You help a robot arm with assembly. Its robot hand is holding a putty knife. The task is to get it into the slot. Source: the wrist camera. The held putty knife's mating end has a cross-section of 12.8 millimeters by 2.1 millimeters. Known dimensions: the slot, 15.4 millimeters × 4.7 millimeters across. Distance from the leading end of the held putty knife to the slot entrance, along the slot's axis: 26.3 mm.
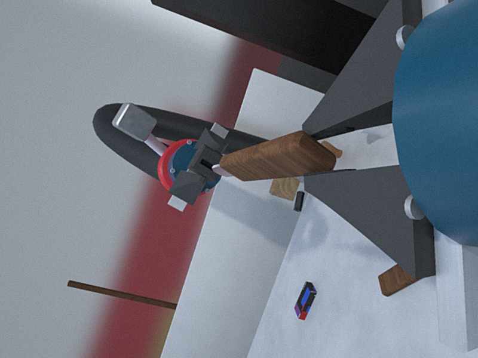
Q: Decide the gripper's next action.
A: Swing the putty knife's tail end 7 degrees left and 3 degrees toward the bottom of the picture, pivoting on its tip. Move the putty knife 5.9 mm toward the top of the picture. Then slide it straight in.
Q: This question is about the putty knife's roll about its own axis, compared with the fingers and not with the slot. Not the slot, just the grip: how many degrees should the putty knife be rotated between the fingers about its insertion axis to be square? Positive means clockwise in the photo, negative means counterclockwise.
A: -31°
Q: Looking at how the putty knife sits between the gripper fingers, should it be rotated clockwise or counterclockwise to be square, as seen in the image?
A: Counterclockwise
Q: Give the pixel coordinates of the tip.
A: (216, 172)
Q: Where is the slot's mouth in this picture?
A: (209, 165)
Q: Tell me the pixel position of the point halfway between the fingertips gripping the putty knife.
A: (306, 157)
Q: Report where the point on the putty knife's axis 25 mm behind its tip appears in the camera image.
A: (228, 169)
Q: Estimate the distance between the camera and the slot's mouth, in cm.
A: 25.1 cm
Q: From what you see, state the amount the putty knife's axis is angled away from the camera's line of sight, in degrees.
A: 20
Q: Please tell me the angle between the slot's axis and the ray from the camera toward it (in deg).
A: 12
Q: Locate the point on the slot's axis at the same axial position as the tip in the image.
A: (216, 164)
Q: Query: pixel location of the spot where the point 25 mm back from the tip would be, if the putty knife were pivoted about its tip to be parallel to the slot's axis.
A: (224, 171)
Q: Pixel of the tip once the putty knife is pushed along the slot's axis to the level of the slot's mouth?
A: (209, 172)
